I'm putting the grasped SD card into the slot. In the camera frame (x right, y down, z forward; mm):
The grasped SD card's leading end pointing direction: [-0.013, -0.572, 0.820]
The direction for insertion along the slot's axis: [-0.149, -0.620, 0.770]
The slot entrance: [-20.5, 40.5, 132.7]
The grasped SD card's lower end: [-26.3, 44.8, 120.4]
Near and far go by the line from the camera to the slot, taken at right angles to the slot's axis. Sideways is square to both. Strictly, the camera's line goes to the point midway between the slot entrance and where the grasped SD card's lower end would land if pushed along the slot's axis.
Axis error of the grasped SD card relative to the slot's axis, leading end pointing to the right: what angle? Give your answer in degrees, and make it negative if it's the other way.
8
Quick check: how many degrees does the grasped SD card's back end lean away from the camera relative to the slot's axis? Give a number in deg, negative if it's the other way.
-3
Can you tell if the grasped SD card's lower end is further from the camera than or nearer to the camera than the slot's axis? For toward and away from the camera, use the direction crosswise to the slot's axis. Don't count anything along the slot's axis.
Nearer
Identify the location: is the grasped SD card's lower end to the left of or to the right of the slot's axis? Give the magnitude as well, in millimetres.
Left, 8 mm
